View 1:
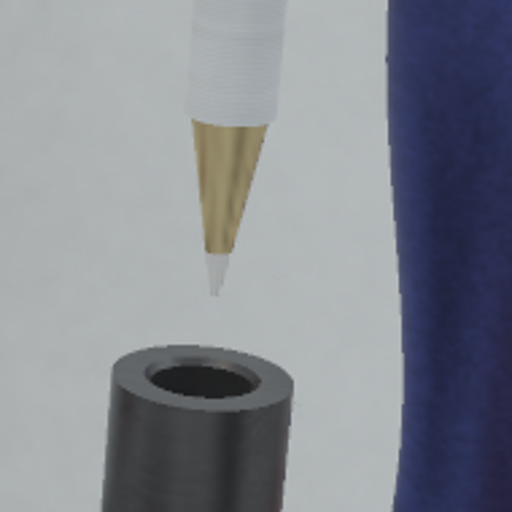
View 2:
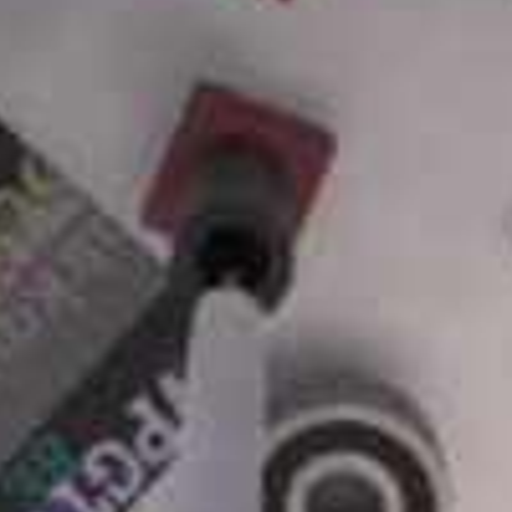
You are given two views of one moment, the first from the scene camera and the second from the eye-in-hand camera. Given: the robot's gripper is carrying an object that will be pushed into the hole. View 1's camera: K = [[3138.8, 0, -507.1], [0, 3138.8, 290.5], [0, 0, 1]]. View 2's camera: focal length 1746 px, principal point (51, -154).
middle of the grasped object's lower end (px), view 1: (214, 295)
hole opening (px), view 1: (202, 377)
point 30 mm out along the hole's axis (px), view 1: (225, 104)
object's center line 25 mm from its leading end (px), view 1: (234, 65)
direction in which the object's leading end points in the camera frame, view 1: [0.00, 0.94, 0.34]
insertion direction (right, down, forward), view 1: [0.00, 0.94, 0.34]
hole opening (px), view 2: (232, 263)
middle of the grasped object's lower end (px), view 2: (230, 278)
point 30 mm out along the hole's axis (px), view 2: (228, 328)
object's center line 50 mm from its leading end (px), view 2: (222, 405)
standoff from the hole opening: 9.2 mm
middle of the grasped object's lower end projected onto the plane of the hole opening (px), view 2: (232, 259)
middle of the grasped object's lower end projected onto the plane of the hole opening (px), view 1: (207, 377)
